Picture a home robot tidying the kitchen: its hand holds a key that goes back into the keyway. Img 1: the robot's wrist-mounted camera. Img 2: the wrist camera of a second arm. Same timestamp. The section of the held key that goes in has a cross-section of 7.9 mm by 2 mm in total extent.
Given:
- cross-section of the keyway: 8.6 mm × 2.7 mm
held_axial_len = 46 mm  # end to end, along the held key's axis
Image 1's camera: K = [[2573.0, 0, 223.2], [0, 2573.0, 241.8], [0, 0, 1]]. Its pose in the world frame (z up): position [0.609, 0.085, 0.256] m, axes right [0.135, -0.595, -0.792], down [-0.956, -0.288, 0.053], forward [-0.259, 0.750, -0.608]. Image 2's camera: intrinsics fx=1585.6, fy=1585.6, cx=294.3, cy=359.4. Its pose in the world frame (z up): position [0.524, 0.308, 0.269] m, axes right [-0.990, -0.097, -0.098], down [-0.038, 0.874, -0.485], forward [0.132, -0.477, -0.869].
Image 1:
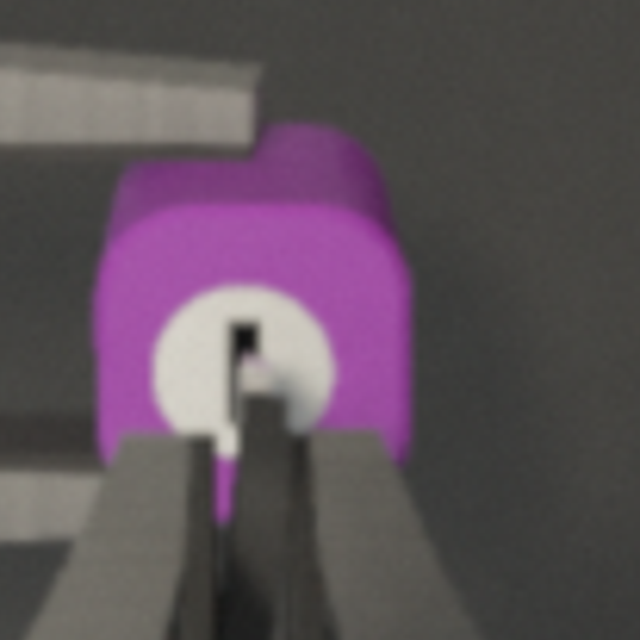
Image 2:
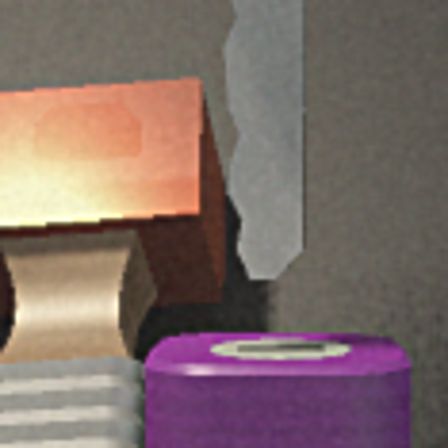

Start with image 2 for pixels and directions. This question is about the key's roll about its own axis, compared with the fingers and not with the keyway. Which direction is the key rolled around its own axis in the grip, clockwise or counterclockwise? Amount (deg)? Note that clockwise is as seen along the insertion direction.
6.3 deg clockwise
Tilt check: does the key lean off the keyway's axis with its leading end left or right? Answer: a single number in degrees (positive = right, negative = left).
-0.3
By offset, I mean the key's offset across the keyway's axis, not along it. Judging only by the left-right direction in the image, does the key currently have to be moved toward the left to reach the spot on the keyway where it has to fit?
No
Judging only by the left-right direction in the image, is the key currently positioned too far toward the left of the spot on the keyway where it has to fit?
Yes
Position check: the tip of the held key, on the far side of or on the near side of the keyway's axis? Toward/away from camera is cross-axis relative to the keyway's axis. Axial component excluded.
far side
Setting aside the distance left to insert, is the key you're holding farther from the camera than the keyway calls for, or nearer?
Farther
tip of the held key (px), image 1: (252, 378)
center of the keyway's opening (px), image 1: (243, 373)
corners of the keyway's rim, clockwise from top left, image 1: (225, 320), (259, 319), (260, 425), (226, 425)
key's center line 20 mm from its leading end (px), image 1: (251, 466)
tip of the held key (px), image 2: (263, 278)
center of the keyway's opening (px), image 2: (281, 349)
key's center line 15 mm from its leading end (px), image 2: (263, 125)
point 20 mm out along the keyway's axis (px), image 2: (280, 146)
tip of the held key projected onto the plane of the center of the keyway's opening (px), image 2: (263, 348)
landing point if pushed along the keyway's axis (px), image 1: (252, 352)
